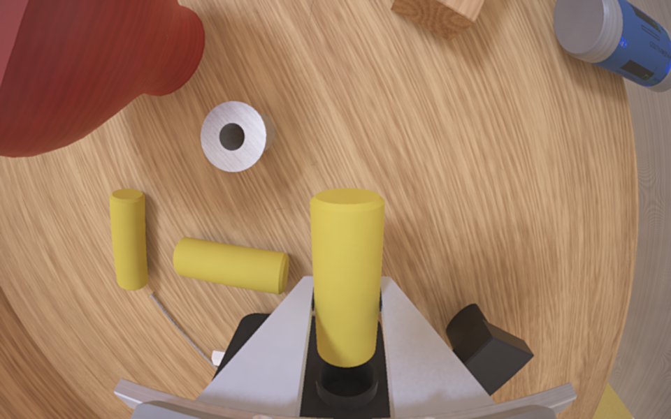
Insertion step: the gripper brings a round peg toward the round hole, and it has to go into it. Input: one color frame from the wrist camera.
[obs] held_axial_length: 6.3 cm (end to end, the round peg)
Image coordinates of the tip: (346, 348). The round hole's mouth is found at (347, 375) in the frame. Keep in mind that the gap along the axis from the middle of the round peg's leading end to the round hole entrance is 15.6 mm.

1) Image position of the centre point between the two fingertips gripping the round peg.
(347, 280)

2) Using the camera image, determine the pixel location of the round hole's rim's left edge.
(319, 374)

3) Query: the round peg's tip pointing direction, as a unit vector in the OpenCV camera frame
[0.01, 0.96, 0.29]

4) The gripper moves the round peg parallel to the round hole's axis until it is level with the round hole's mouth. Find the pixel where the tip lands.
(345, 373)

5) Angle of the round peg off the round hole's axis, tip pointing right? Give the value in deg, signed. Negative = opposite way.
0

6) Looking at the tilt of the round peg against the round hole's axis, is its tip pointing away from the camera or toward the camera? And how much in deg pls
0°
